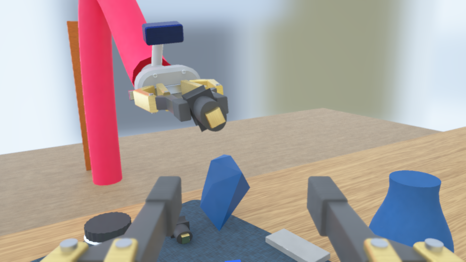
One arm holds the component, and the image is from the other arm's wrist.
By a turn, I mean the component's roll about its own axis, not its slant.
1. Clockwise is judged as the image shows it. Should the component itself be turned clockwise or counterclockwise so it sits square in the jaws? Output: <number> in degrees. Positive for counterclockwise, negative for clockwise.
-18
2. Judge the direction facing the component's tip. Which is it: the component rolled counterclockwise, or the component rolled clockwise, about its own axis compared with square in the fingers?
Counterclockwise
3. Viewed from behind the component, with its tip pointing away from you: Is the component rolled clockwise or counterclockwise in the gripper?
Clockwise
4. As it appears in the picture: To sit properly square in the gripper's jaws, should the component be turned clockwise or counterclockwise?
Clockwise
